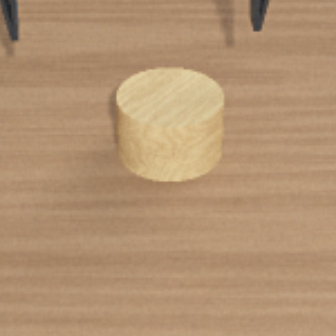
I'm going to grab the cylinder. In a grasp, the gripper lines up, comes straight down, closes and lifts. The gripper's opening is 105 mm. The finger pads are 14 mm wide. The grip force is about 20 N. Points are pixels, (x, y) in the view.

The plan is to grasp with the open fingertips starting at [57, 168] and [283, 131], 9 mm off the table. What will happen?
It's held firmly, and lifts cleanly.
